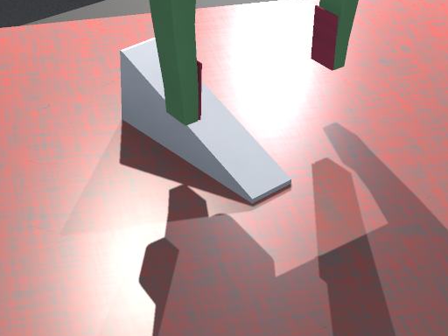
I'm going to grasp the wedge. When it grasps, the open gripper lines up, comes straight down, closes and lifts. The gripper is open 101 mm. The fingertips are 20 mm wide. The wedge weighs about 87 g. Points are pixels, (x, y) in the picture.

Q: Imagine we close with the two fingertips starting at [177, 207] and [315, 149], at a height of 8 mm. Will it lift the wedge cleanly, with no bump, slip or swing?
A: Yes.
